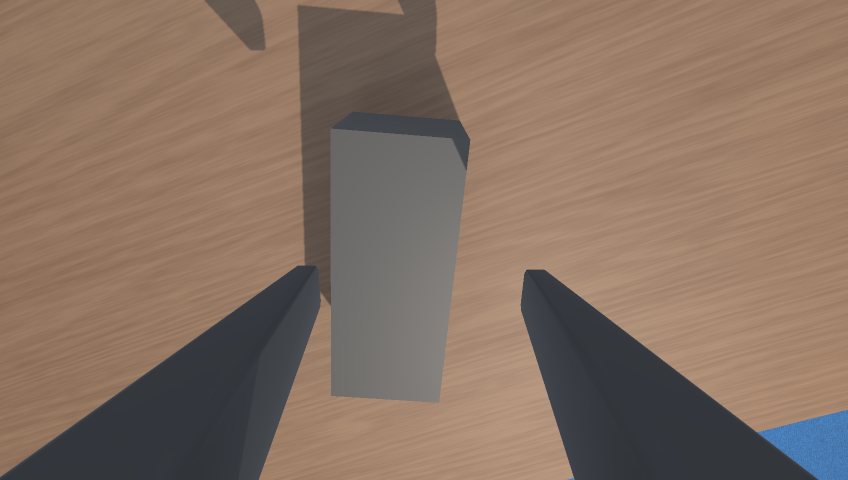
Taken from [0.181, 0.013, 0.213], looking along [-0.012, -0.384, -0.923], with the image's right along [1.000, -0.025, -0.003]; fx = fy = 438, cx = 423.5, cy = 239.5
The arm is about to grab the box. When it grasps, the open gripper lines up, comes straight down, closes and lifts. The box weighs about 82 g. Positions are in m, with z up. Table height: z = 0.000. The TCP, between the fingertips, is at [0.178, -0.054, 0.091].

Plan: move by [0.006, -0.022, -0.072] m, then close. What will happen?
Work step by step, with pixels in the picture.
Open fingertips: [370, 254] and [501, 256]
Their height above the table: 0.019 m
Way in: a finger hits the box at [360, 274].
Answer: A finger hits the box on the way in.

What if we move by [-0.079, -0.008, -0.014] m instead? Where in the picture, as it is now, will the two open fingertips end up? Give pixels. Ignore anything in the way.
[107, 291] and [288, 294]

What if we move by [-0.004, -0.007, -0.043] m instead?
[334, 251] and [490, 254]

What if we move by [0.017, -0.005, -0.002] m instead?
[375, 294] and [573, 298]

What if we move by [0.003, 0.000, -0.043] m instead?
[350, 234] and [508, 237]
